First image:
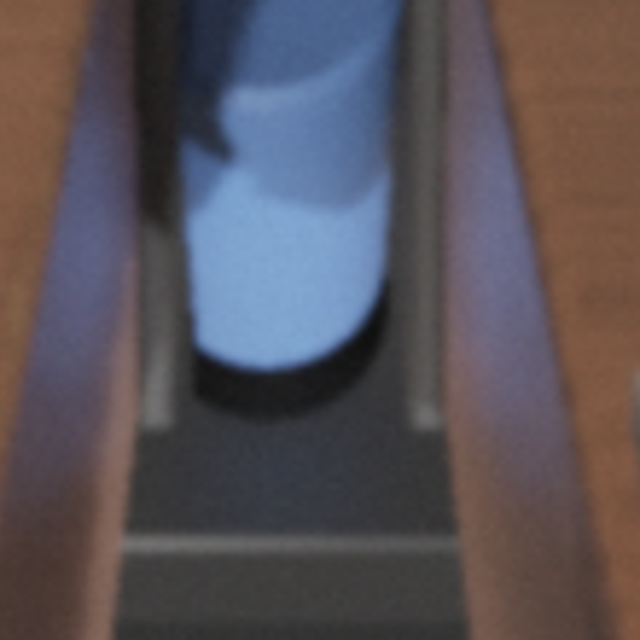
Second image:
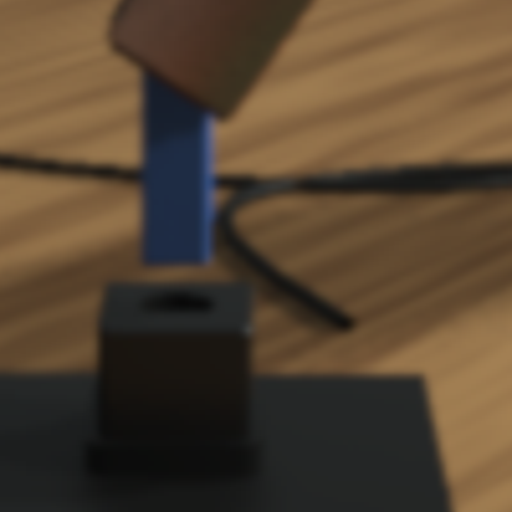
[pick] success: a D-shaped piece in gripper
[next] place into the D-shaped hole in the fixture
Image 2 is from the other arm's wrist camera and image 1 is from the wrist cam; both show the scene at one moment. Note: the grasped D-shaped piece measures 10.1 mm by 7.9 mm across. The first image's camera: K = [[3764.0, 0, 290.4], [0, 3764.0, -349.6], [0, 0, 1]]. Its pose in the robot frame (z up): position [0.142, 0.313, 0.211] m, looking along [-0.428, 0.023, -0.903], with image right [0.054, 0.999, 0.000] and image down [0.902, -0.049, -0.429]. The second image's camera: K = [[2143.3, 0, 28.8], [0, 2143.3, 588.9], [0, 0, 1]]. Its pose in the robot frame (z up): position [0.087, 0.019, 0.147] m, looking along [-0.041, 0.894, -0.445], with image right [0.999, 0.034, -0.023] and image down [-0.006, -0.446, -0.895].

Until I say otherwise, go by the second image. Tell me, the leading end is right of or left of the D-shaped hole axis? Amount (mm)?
left, 0.3 mm
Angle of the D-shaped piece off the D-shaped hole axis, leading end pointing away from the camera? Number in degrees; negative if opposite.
0
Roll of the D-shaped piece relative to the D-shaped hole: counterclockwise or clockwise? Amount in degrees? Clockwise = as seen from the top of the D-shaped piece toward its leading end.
0°
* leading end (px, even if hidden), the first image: [266, 254]
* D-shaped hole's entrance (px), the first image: [267, 300]
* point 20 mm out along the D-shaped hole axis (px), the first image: [265, 164]
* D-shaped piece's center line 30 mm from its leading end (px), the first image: [261, 19]
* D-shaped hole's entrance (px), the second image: [176, 304]
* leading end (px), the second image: [175, 262]
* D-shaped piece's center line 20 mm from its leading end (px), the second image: [176, 123]
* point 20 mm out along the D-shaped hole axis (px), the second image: [177, 168]
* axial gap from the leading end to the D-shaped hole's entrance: 6.4 mm
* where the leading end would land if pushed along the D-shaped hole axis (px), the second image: [174, 304]
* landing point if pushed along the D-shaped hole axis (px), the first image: [267, 294]
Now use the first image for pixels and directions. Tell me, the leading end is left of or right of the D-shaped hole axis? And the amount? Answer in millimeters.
0.0 mm
